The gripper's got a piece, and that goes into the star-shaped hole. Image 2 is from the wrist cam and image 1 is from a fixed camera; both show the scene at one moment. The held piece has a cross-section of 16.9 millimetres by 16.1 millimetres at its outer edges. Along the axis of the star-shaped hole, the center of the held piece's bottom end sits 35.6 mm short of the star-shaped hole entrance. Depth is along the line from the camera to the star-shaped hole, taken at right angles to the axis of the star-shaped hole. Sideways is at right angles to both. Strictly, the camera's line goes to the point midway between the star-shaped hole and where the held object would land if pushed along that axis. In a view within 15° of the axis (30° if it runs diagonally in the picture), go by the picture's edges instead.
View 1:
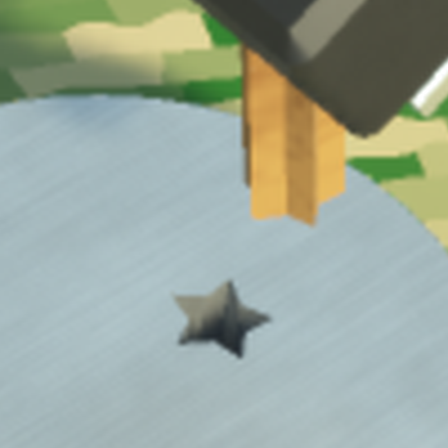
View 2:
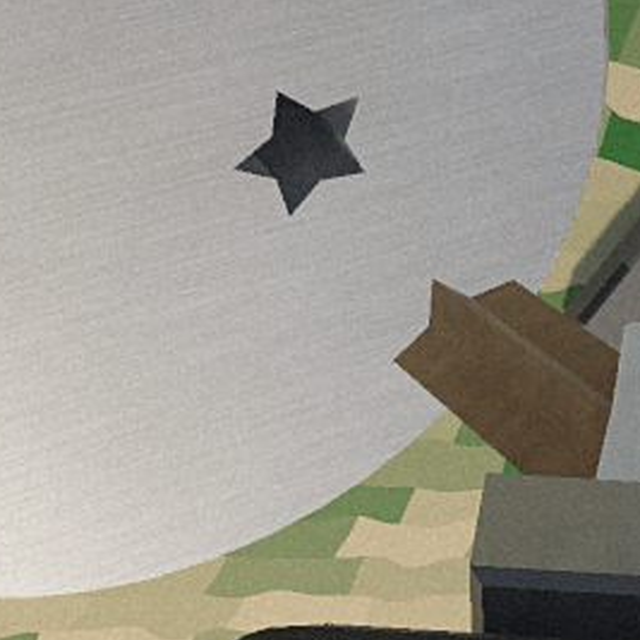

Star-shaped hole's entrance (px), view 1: (218,318)
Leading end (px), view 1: (291,196)
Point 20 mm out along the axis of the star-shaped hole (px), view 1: (232,241)
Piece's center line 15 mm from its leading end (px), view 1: (290,124)
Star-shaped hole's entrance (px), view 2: (305,149)
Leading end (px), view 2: (463,337)
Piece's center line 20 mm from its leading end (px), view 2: (547,403)
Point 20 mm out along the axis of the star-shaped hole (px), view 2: (373,224)
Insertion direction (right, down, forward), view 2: [-0.52, -0.50, 0.69]
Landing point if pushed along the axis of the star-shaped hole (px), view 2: (335,194)
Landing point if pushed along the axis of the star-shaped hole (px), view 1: (264,337)
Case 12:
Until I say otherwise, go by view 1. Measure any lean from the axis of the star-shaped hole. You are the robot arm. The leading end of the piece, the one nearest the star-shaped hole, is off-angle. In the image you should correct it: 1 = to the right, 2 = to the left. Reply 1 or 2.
2
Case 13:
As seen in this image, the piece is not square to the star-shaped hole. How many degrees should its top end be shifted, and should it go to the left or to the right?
9.0 degrees, to the right
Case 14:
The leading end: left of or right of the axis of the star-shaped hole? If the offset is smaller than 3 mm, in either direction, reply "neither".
Right
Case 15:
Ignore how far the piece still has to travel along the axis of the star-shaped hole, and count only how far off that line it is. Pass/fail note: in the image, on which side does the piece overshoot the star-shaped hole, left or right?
Right
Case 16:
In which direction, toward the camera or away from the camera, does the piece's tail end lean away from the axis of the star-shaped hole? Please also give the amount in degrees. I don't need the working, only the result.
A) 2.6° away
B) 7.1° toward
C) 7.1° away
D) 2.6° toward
C
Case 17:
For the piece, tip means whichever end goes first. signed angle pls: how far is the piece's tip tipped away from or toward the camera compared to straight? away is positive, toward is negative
-7.1°
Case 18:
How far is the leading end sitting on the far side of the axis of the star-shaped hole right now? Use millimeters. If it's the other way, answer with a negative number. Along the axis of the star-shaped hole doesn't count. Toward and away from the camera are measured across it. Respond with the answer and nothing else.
-2
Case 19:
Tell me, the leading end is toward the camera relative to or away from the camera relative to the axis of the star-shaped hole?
Toward
